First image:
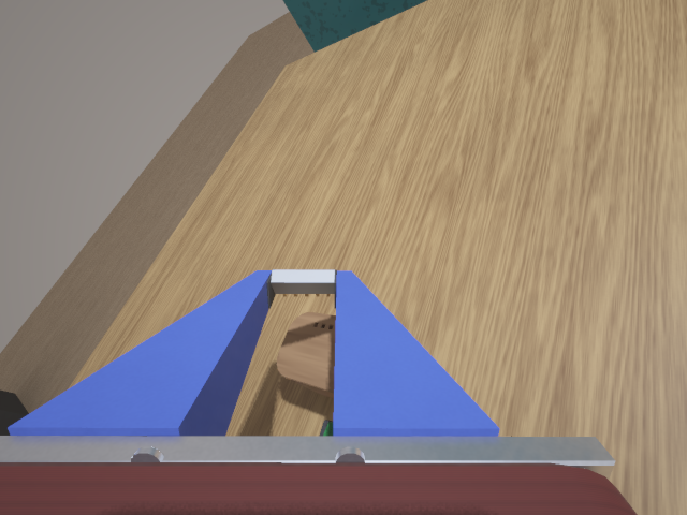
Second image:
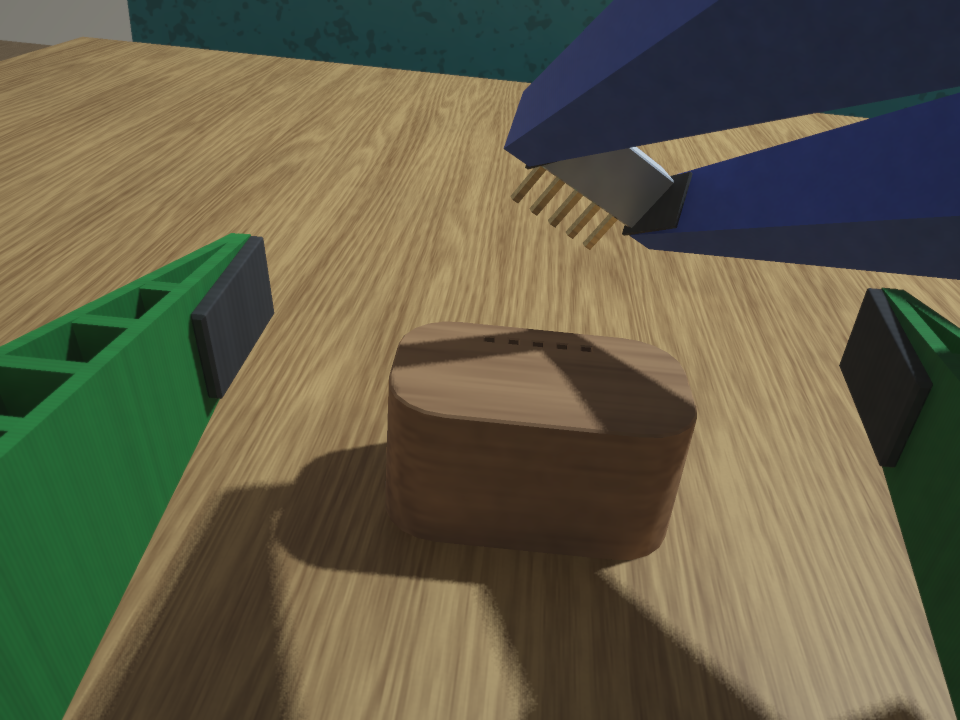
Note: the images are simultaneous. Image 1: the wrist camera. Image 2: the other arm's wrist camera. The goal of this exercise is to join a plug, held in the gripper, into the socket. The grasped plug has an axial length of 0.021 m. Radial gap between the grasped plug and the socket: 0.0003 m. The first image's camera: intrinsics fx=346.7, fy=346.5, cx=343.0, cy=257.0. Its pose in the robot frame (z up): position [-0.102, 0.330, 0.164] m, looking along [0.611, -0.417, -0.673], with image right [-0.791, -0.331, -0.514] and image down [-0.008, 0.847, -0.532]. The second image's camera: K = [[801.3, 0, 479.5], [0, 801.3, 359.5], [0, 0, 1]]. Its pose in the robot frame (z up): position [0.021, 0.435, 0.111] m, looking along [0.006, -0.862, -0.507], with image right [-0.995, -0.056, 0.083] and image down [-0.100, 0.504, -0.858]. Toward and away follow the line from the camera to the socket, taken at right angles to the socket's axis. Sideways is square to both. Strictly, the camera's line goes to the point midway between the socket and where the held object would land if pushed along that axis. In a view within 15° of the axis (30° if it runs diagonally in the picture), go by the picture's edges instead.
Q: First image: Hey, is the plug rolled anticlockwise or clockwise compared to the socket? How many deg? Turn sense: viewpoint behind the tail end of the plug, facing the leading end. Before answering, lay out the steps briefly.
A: Across its leading end, its midline runs from (283,294) to (330,295)
Matched to the socket, that would run from (285,287) to (328,302)
So it's rolled about 20° anticlockwise
=> Anticlockwise, 20°
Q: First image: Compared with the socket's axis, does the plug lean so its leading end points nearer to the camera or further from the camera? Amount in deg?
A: Further, 31°
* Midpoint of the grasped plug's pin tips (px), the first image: (306,295)
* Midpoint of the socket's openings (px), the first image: (330,327)
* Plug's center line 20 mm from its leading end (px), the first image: (303,277)
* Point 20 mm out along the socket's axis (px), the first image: (307,310)
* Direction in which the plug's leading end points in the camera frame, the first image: [-0.02, 0.47, 0.88]
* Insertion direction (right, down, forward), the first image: [0.51, 0.53, 0.67]
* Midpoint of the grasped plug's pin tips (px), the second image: (551,224)
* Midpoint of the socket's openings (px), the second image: (538,343)
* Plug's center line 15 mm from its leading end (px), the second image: (602,165)
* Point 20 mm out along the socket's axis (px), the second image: (550,254)
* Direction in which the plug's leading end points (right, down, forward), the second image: [-0.62, 0.68, 0.40]
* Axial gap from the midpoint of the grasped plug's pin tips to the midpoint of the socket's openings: 24.2 mm
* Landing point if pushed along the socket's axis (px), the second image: (537,330)
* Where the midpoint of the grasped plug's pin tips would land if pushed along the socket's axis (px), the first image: (334,316)
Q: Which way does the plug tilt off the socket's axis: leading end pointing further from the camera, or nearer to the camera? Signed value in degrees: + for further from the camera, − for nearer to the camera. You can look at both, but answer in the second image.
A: -5
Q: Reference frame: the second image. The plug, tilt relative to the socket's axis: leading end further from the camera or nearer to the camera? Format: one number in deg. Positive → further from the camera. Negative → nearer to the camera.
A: -5
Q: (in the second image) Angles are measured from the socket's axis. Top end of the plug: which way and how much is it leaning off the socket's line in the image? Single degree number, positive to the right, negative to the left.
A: 33°
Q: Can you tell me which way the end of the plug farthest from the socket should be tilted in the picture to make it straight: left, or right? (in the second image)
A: Left
